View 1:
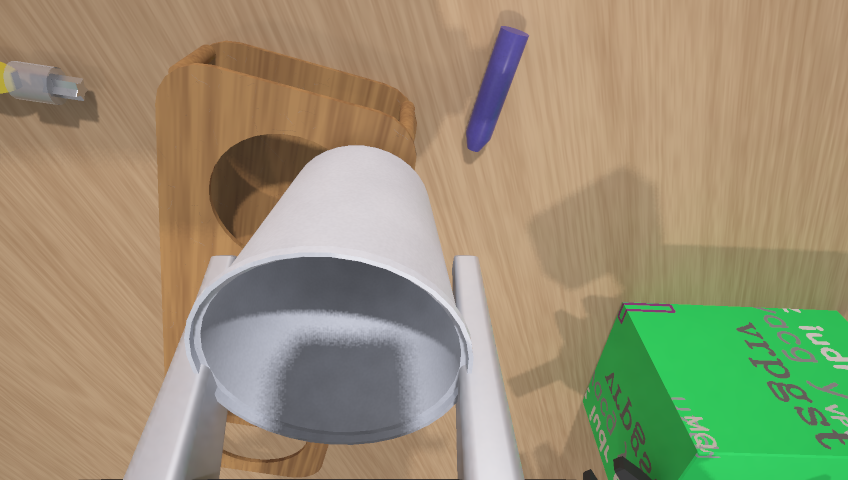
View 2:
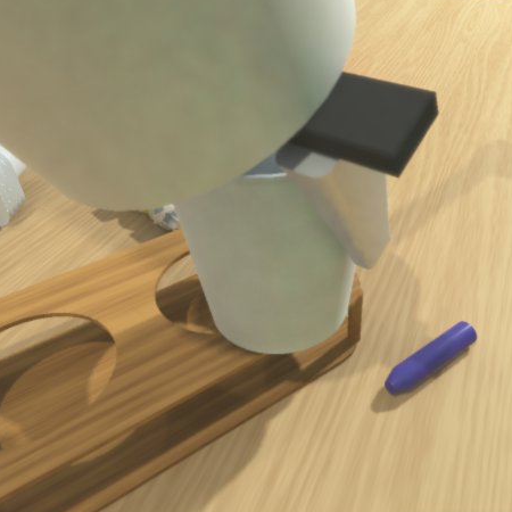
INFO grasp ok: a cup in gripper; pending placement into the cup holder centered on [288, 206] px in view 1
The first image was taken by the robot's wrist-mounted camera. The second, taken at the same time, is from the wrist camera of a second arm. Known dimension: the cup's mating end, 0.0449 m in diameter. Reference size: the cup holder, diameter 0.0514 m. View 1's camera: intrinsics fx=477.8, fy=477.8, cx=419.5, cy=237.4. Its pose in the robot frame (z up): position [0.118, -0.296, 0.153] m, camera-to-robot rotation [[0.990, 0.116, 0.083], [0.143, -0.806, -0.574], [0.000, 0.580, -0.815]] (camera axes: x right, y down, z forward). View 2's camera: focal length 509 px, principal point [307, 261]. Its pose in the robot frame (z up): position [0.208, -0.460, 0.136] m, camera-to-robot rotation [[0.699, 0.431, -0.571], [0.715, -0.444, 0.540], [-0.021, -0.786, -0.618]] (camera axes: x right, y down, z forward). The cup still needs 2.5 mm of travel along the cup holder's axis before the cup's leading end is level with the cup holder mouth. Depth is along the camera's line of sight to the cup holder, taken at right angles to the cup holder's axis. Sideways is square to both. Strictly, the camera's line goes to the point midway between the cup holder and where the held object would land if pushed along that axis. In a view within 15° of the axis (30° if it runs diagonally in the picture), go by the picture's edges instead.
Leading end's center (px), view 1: [361, 209]
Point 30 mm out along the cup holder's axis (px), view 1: [264, 263]
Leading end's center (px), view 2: [280, 302]
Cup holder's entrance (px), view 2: [227, 281]
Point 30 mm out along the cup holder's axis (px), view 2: [216, 210]
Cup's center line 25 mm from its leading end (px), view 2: [275, 241]
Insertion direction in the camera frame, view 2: [0.02, 0.79, 0.62]
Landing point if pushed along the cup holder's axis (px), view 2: [280, 308]
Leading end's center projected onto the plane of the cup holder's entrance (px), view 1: [361, 205]
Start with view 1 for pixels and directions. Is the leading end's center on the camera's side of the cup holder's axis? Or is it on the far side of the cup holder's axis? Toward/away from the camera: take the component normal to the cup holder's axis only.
Camera's side
